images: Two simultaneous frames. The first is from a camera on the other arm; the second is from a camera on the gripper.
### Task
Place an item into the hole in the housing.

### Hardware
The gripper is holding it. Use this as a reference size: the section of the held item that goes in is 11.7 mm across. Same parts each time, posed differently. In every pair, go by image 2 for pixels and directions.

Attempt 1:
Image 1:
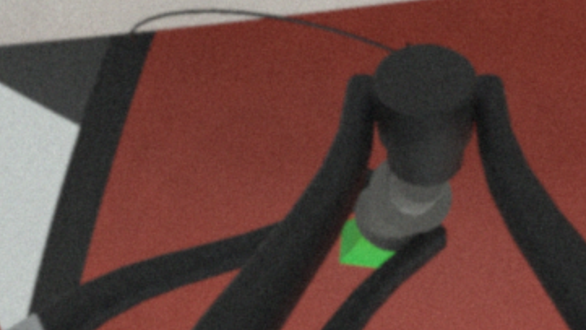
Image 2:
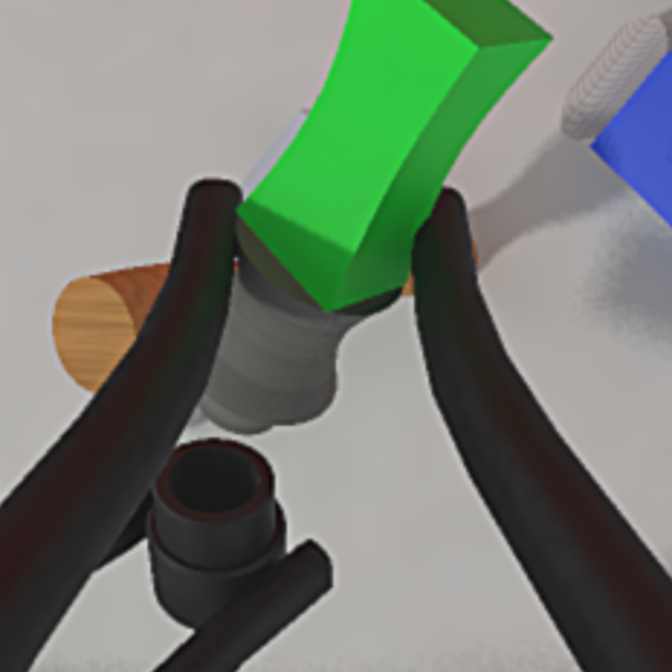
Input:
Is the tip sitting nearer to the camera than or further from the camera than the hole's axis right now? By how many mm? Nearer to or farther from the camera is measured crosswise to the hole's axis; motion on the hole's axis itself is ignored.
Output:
further, 1 mm

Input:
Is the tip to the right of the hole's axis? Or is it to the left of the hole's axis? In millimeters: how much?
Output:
right, 3 mm

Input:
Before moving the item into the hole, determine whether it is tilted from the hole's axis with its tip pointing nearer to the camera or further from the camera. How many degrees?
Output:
further, 4°

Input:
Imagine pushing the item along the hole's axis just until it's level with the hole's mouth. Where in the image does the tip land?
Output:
(237, 472)

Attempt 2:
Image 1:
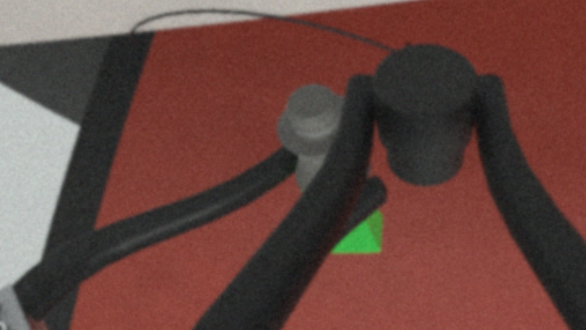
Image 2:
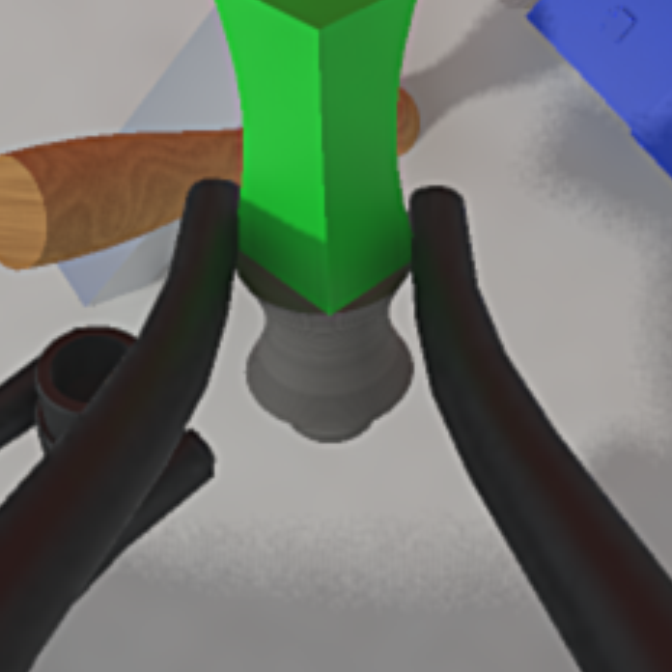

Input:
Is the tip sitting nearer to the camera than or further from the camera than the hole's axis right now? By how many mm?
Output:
nearer, 12 mm

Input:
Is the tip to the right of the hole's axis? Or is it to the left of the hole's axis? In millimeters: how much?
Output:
right, 30 mm

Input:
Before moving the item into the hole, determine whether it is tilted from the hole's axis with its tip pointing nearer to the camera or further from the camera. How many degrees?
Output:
nearer, 5°

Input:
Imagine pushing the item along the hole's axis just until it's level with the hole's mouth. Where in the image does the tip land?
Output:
(331, 422)

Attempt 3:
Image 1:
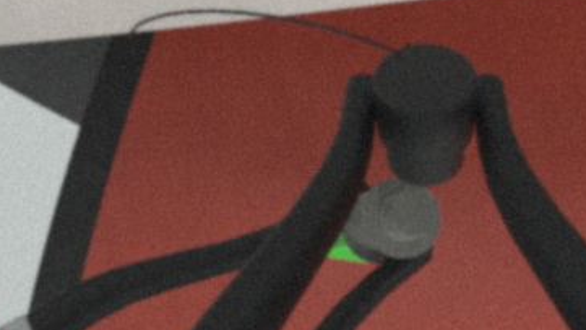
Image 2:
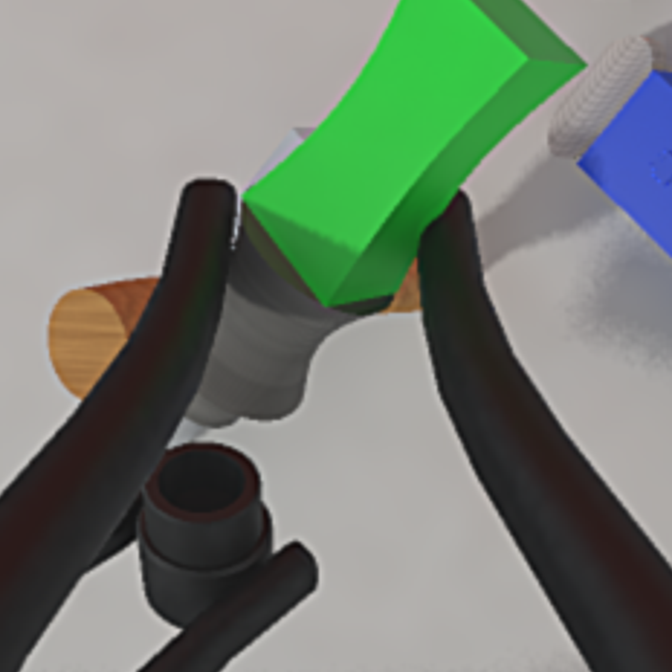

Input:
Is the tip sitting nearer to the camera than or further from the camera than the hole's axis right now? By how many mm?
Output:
nearer, 3 mm

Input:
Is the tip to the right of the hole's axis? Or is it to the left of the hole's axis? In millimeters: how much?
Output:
0 mm

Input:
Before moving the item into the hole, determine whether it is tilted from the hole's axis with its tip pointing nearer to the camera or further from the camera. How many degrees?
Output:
further, 5°

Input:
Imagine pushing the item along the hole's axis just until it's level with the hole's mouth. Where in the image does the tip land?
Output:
(205, 497)

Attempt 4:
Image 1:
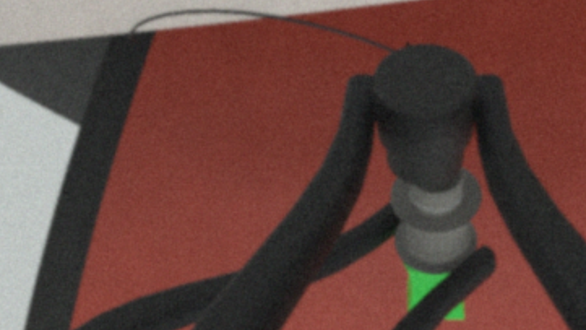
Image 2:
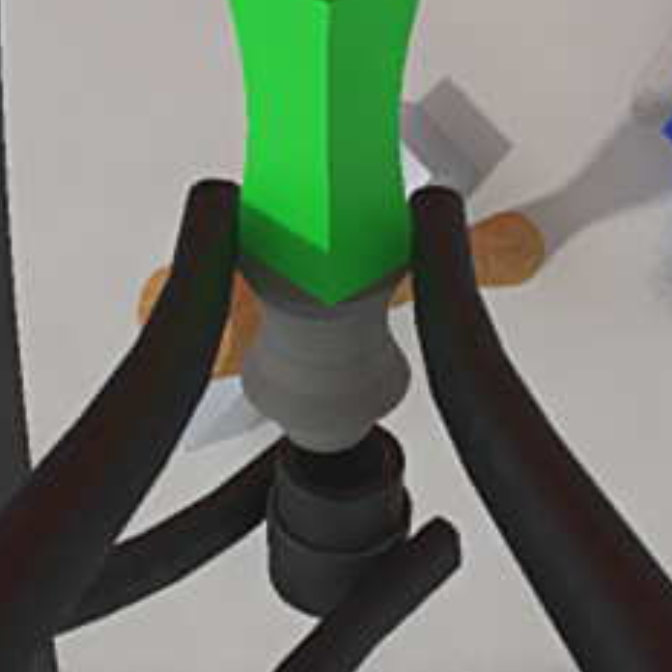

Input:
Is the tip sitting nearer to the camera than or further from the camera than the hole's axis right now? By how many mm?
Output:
further, 1 mm

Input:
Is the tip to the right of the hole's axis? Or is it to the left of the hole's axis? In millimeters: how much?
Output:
left, 2 mm

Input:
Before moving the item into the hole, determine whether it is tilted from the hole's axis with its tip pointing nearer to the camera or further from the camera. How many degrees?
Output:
further, 1°

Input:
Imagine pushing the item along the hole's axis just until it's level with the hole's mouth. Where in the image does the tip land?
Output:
(325, 448)
